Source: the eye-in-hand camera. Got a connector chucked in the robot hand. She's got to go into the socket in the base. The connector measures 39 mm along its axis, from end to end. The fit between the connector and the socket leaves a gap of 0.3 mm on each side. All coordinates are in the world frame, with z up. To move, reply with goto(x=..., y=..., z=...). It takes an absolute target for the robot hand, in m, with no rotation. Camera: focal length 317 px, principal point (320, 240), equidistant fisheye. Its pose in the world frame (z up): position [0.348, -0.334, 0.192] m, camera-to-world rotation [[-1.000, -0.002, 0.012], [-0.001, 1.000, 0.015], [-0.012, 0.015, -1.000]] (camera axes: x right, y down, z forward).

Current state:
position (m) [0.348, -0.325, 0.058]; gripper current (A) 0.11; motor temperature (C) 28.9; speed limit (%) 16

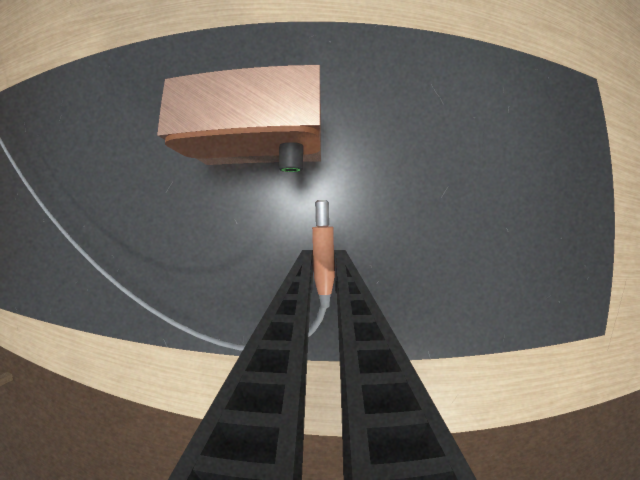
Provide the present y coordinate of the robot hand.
-0.325
